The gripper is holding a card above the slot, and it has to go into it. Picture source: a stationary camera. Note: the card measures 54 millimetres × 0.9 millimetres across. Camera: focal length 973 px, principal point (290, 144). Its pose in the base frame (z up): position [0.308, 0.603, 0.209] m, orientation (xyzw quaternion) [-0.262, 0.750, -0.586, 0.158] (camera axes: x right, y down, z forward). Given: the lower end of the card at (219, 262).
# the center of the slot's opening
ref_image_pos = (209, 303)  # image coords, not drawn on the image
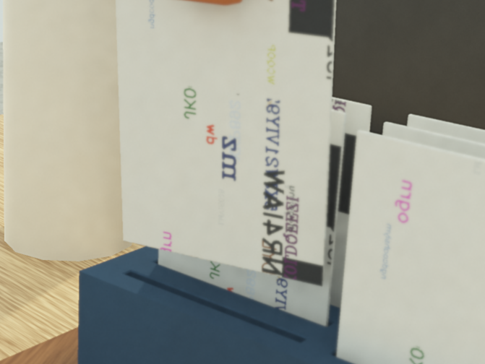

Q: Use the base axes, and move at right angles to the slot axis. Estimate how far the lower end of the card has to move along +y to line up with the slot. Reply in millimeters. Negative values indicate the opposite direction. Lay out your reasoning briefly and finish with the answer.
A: Move right ≈ -1.7 mm, along [-0.78, -0.62, 0.00]
Move to the far side ≈ 1.0 mm, along [0.62, -0.78, 0.00]
y: -1.7 × -0.62 + 1.0 × -0.78 = 0.3 mm
So: 0.3

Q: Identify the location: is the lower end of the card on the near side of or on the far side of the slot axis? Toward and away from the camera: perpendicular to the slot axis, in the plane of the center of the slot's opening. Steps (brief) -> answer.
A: Leading end at (219, 262), slot at (209, 303)
Gap along the axis ≈ 11.4 mm
Pushed straight in, it lands at (216, 305)
Its miss has a component of 1.7 px to the near side
Scale that way ≈ 1.74 px/mm
Offset = 1.7 / 1.74 = 1.0 mm
So: near side

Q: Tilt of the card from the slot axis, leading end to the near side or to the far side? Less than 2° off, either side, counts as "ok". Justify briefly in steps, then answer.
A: If it were straight, the card would be seen about 68° from end-on
It's seen about 64° from end-on
Its back end leans 68 - 64 = 4° to the near side, so its leading end points to the far side
So: far side

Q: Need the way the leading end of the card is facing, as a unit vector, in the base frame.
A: [0.00, -0.08, -1.00]

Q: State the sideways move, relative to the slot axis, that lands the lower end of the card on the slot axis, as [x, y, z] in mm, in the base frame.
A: [2.0, 0.3, 0.0]

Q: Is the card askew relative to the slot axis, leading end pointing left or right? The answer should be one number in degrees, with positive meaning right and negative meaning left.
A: 3

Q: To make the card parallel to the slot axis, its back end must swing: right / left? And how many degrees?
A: right, 3°

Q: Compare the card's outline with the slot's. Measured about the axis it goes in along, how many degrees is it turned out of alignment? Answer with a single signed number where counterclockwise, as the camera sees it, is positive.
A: +11 degrees

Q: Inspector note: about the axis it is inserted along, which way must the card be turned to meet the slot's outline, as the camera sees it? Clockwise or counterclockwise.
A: clockwise
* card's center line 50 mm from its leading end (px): (220, 60)
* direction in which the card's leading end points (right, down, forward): [-0.03, 0.94, 0.33]
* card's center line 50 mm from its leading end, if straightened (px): (230, 57)
